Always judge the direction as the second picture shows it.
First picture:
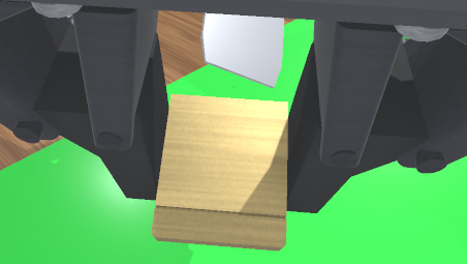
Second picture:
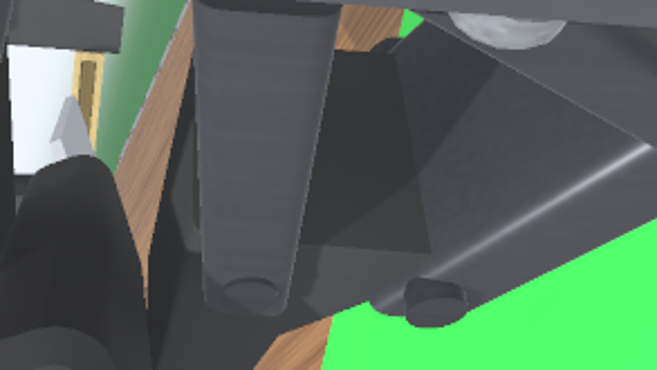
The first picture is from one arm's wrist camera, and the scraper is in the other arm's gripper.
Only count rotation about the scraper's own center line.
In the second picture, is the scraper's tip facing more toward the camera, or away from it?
away
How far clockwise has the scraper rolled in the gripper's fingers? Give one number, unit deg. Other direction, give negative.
-23
